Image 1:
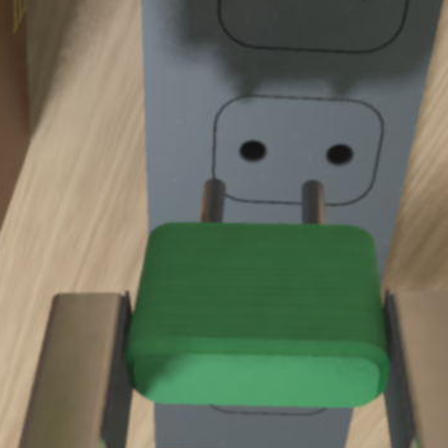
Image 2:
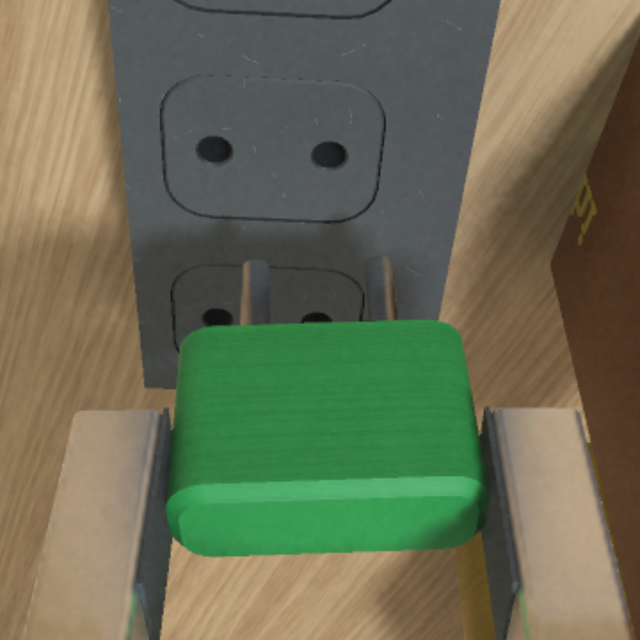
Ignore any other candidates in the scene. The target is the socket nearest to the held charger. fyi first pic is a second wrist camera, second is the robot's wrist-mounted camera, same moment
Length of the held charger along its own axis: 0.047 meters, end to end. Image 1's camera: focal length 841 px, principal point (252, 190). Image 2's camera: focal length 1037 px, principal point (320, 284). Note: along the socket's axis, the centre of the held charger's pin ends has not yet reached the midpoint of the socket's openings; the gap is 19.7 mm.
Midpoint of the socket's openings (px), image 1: (296, 153)
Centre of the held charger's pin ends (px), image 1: (263, 186)
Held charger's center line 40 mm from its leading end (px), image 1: (257, 344)
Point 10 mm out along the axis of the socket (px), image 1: (298, 181)
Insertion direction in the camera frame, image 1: [0.00, -0.63, 0.77]
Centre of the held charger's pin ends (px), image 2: (316, 265)
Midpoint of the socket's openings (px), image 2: (272, 153)
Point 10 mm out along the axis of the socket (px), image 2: (270, 192)
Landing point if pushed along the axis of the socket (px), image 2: (317, 186)
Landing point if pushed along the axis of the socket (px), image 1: (262, 127)

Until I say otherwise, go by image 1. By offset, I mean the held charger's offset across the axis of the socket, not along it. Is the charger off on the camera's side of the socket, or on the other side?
the camera's side

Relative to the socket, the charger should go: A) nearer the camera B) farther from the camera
B

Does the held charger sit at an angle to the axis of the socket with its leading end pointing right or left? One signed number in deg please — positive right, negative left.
2

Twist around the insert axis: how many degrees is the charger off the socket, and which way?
4°, counterclockwise

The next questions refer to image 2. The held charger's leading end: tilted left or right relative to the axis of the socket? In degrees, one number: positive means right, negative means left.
-2

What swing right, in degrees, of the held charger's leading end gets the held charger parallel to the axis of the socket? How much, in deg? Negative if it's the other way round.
2
